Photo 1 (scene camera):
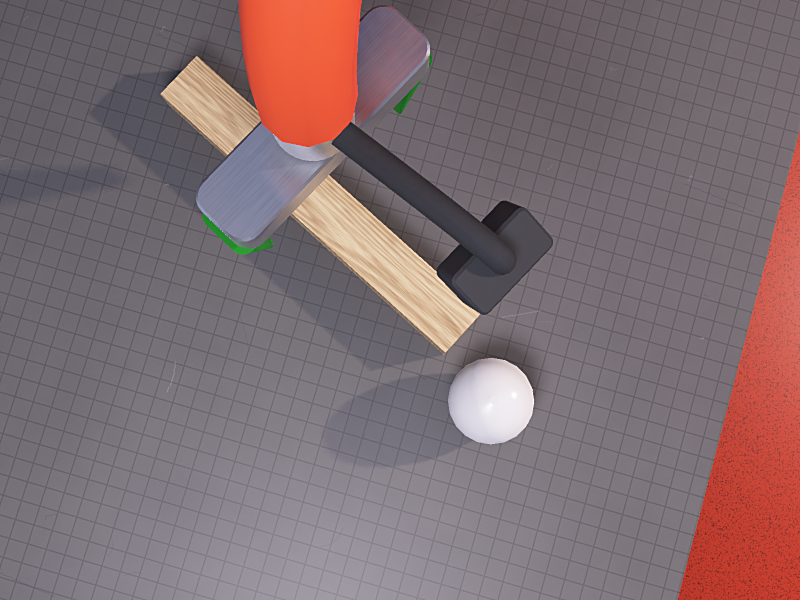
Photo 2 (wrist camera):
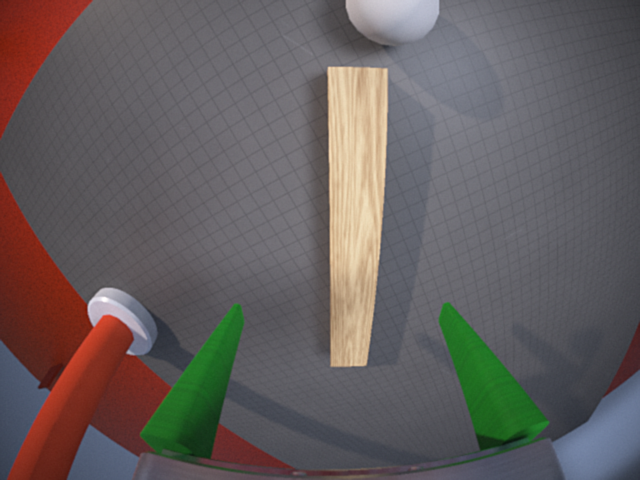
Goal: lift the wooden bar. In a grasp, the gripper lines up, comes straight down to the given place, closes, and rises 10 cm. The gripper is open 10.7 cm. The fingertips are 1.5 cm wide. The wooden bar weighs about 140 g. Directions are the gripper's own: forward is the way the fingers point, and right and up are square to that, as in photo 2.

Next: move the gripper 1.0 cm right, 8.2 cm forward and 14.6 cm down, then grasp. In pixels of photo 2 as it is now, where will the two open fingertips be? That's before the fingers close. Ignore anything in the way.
(292, 362) and (392, 361)

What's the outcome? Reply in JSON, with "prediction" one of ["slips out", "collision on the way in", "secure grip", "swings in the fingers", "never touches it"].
{"prediction": "never touches it"}

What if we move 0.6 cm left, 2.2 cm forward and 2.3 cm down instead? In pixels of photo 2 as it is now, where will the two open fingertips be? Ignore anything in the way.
(247, 316) and (414, 316)

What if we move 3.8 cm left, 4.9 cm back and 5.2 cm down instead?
(181, 428) and (371, 442)
